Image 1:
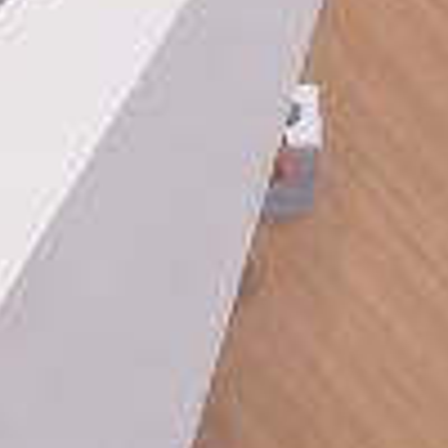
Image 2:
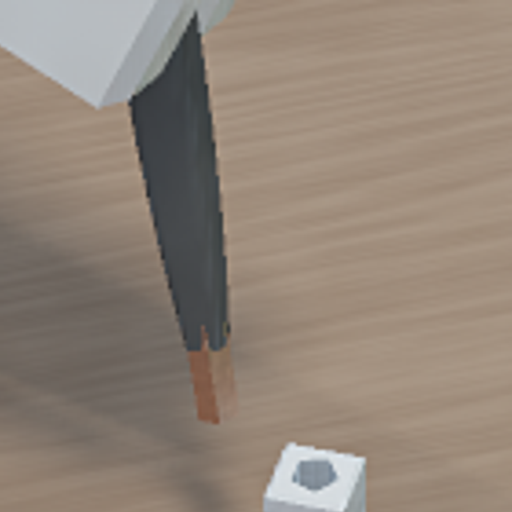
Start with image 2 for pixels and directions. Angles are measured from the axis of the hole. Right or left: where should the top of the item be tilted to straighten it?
right

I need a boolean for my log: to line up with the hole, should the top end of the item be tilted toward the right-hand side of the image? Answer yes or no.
yes

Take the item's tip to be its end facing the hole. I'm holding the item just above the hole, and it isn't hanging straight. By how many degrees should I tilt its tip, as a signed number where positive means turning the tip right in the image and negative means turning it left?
-7°

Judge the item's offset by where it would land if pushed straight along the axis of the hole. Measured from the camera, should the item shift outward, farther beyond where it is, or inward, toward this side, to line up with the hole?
Inward

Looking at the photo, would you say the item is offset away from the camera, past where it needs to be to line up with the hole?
Yes

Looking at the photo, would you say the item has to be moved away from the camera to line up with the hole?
No

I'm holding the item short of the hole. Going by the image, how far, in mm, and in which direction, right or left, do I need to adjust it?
8.0 mm, right

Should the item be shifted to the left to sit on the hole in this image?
No

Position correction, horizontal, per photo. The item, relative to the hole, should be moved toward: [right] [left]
Right

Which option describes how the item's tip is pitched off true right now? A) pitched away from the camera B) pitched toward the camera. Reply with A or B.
B

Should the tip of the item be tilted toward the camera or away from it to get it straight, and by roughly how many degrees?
Away from the camera, 16°

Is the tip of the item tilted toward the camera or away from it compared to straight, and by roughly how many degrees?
Toward the camera, 16°
